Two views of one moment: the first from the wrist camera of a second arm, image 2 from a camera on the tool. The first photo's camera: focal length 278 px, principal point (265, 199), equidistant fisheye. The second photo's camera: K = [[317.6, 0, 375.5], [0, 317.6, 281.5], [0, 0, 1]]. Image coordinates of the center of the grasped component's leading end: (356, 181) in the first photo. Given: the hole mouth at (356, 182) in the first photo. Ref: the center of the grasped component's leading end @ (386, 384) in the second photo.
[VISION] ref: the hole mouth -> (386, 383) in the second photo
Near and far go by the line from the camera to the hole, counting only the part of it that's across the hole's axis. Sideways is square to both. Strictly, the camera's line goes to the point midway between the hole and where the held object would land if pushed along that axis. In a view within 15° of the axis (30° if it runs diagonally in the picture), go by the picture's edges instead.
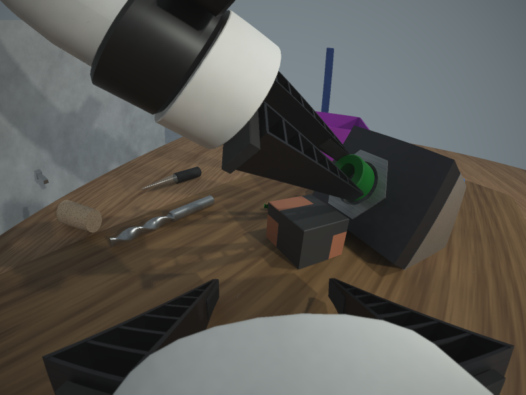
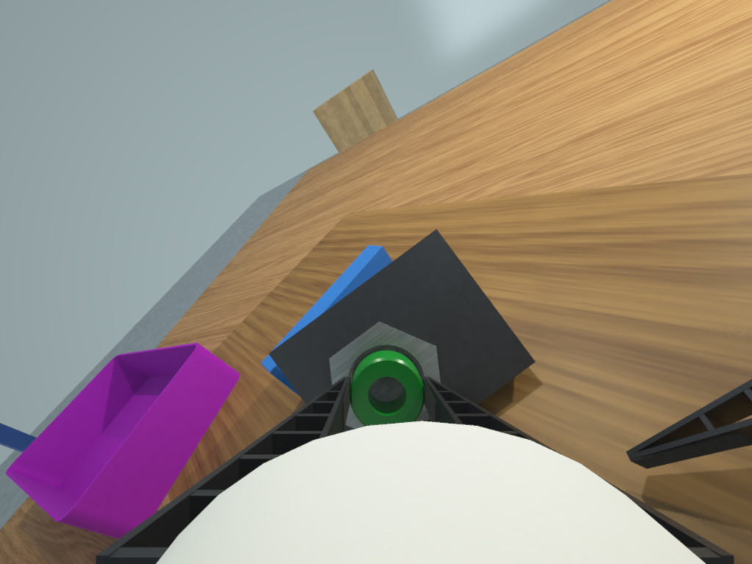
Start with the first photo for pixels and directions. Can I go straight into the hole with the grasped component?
Yes. It's lined up and straight, so guide it straight in.
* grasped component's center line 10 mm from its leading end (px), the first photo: (350, 176)
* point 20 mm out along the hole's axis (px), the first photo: (344, 172)
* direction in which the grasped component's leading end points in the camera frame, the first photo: [0.73, 0.37, 0.58]
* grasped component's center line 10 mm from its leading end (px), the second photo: (386, 390)
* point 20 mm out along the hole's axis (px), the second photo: (387, 397)
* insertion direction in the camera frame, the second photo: [0.00, 0.01, 1.00]
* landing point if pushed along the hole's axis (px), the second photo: (386, 383)
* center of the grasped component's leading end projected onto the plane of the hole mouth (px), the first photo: (356, 182)

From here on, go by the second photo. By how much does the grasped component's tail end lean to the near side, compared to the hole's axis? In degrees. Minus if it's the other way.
0
